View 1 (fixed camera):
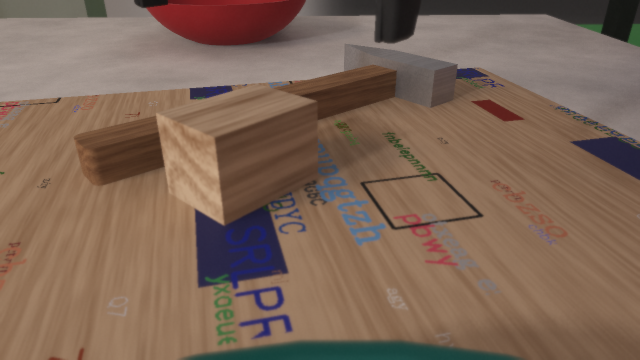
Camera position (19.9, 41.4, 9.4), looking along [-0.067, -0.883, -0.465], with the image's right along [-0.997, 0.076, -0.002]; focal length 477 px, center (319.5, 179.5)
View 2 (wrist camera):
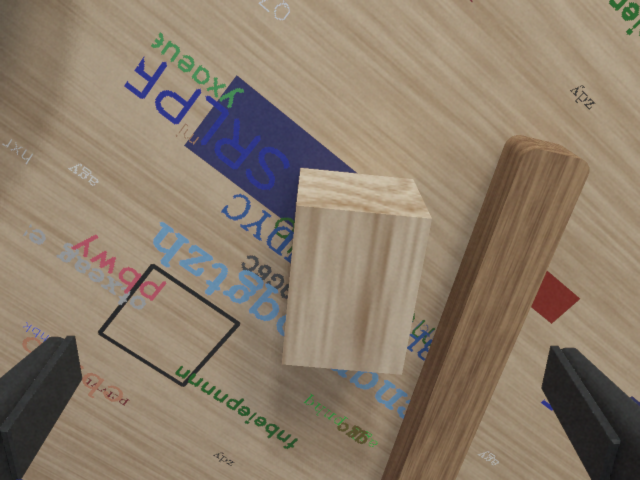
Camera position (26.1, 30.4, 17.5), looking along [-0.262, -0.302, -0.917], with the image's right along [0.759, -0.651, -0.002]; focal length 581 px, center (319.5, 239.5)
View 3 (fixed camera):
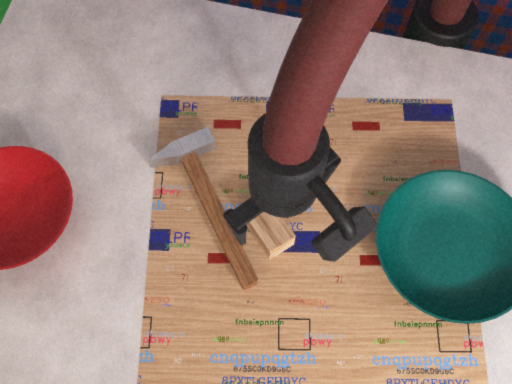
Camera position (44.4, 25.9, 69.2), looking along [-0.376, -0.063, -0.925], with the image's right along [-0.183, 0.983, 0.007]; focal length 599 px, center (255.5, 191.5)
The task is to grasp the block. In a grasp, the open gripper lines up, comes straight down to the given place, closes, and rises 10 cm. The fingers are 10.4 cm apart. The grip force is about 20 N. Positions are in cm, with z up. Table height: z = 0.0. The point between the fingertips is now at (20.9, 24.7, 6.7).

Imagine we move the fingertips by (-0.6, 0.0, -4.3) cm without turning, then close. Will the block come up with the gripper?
Yes
